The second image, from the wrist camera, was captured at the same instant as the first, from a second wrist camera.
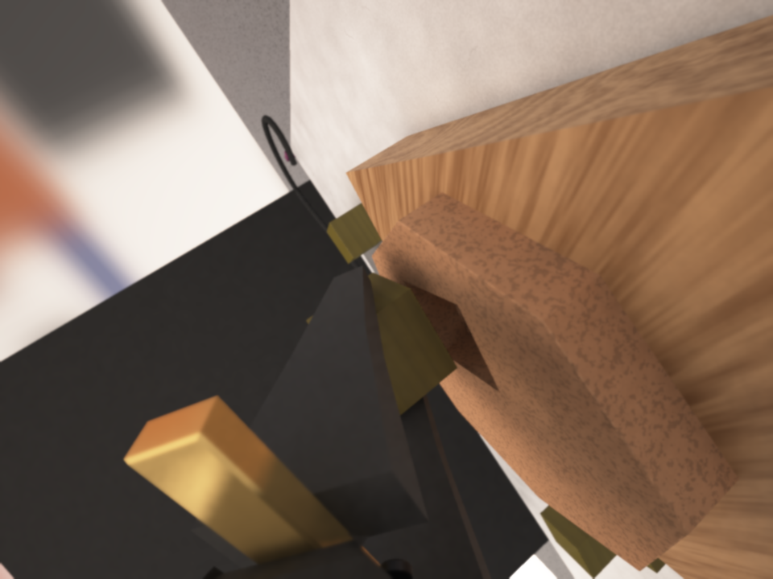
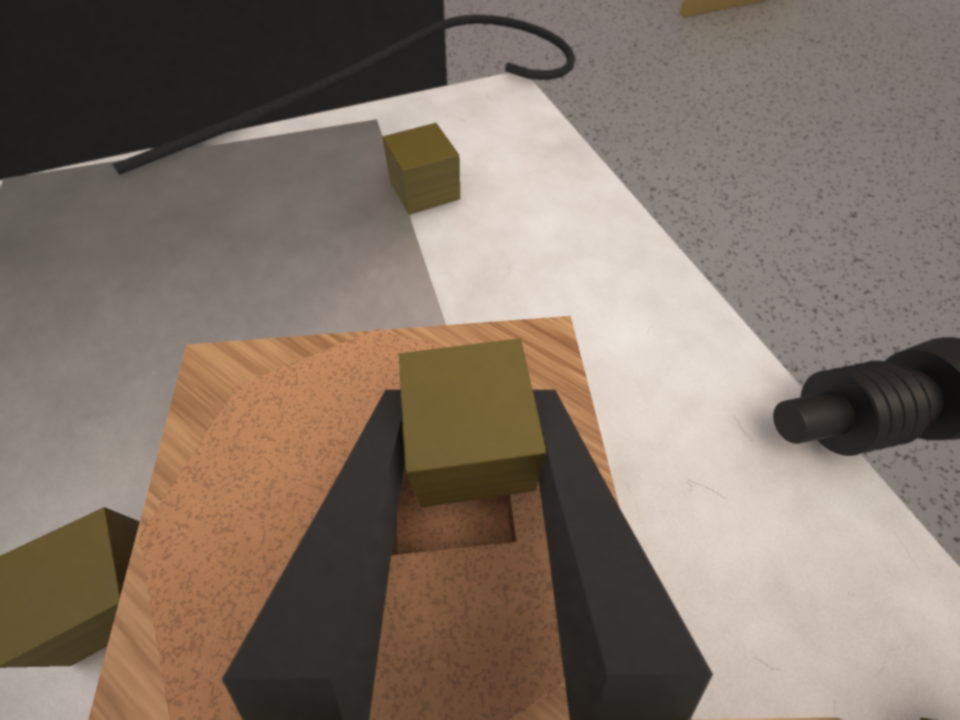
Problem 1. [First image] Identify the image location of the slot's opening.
[448, 332]
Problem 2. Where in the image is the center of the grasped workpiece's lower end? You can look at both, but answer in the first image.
[412, 316]
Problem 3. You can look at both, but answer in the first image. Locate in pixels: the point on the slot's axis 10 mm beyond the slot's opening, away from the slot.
[425, 350]
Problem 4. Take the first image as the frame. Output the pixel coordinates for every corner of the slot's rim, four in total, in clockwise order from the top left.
[403, 280], [457, 304], [500, 393], [442, 352]
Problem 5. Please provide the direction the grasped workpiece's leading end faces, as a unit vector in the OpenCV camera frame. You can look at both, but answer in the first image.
[0.79, -0.58, 0.20]
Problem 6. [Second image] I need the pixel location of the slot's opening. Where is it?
[450, 486]
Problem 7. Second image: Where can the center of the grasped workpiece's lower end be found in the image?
[471, 445]
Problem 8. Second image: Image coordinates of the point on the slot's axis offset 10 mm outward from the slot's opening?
[448, 476]
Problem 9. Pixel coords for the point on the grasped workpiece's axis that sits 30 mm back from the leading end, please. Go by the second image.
[468, 400]
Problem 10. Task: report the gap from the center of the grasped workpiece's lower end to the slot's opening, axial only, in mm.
5.5 mm
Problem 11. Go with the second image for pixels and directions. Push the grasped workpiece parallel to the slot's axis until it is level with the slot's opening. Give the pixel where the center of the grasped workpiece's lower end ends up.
[471, 452]
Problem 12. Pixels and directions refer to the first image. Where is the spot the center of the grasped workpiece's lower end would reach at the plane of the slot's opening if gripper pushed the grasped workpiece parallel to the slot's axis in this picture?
[424, 307]
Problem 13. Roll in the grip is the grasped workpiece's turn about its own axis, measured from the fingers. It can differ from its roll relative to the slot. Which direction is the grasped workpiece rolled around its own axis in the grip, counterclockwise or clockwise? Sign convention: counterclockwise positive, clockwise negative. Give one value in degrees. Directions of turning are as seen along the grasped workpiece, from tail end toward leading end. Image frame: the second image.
8
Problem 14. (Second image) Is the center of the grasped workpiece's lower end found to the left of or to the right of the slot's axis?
right
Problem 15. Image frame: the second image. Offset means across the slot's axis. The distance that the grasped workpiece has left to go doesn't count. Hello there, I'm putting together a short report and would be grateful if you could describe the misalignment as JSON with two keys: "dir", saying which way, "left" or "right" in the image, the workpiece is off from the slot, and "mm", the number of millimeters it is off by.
{"dir": "right", "mm": 7.1}
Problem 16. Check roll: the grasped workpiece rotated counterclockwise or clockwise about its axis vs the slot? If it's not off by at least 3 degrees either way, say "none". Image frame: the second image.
none
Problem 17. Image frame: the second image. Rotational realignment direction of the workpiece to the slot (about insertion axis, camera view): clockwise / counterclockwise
clockwise
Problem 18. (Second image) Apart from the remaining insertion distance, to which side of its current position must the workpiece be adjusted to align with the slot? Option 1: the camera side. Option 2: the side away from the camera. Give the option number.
1
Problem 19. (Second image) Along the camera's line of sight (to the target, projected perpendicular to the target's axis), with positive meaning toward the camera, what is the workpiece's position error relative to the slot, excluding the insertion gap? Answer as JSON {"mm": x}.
{"mm": -10.6}
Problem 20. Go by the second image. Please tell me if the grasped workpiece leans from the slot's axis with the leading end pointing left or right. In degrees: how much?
right, 2 degrees
